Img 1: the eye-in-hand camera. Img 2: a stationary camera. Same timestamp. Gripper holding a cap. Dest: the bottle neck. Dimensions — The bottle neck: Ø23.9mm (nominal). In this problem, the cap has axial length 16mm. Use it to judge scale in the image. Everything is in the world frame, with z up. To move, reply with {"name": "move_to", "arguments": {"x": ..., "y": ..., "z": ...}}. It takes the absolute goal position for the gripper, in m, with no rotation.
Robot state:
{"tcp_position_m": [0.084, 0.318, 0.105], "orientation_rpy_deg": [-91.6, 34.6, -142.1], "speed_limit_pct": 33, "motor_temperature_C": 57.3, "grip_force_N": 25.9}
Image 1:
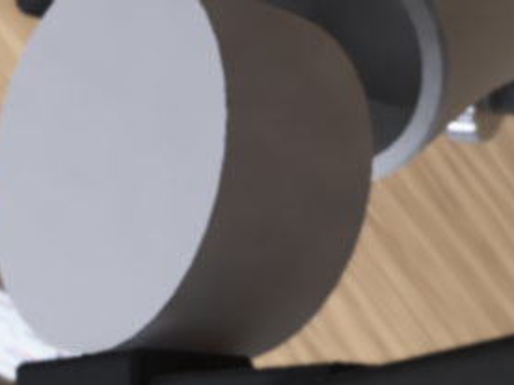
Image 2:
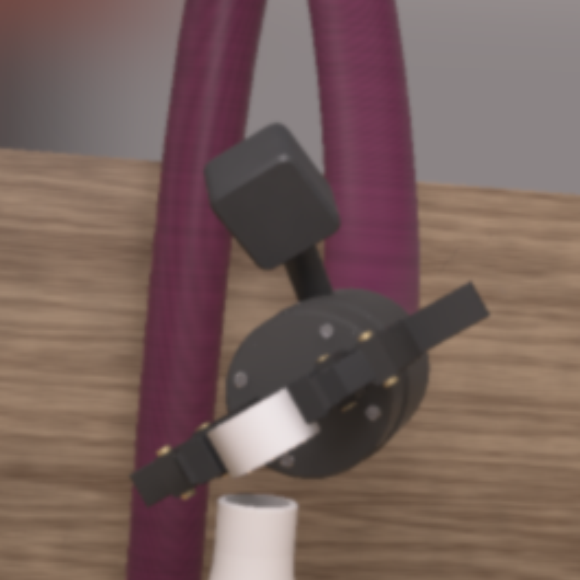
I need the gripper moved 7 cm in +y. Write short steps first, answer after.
Now at [0.084, 0.318, 0.105]
Move by [0.000, 0.070, 0.000]
x: 0.084 + 0.000 = 0.084
y: 0.318 + 0.070 = 0.388
z: 0.105 + 0.000 = 0.105
=> {"name": "move_to", "arguments": {"x": 0.084, "y": 0.388, "z": 0.105}}
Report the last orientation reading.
[-91.6, 34.6, -142.1]
